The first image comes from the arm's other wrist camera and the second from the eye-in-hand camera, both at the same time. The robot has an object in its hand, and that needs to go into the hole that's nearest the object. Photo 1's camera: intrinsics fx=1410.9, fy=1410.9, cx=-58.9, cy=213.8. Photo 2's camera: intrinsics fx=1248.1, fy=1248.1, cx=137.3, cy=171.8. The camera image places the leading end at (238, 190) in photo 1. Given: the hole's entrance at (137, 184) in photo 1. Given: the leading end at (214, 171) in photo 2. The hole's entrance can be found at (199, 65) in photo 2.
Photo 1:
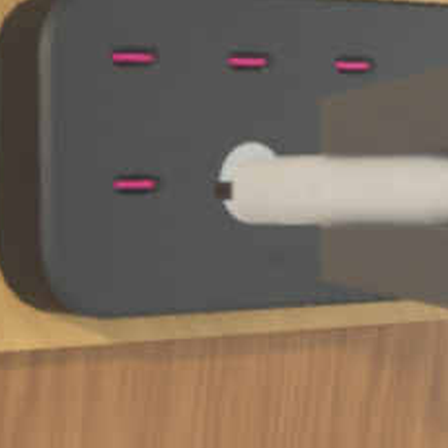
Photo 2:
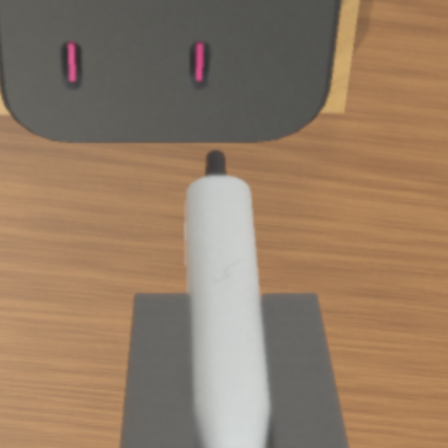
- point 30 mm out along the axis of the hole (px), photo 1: (273, 181)
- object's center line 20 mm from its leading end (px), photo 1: (340, 189)
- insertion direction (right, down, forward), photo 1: [-0.45, -0.01, 0.89]
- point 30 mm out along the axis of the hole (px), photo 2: (208, 208)
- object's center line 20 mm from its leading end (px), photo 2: (221, 288)
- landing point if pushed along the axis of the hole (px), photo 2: (207, 65)
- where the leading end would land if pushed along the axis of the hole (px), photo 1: (137, 191)
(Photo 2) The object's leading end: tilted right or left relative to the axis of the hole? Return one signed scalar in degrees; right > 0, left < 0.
0.2
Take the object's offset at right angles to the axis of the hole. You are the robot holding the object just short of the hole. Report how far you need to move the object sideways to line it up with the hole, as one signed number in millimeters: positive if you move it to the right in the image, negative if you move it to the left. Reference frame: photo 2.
-1.1 mm
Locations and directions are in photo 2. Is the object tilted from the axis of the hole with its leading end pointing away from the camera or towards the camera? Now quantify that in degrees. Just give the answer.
2.4° towards
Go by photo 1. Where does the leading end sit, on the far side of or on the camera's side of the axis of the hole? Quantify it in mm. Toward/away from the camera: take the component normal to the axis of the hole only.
0.1 mm to the far side
